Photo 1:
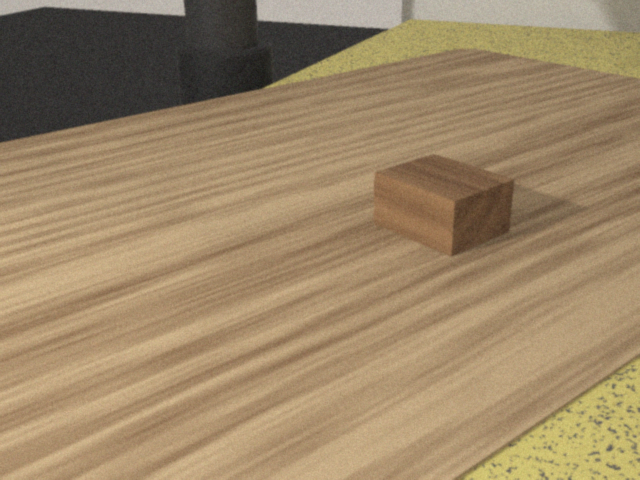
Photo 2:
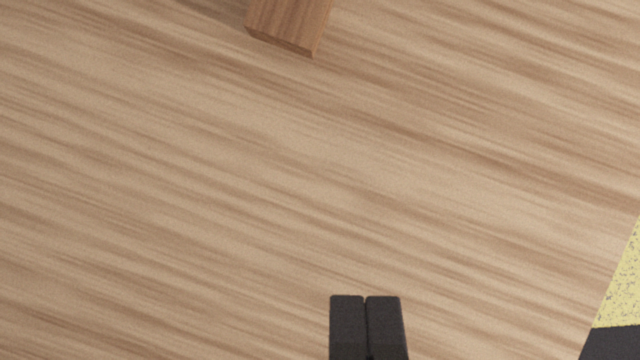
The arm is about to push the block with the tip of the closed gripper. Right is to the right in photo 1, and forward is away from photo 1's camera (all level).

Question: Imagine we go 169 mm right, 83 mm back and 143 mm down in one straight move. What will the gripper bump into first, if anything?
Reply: Nothing
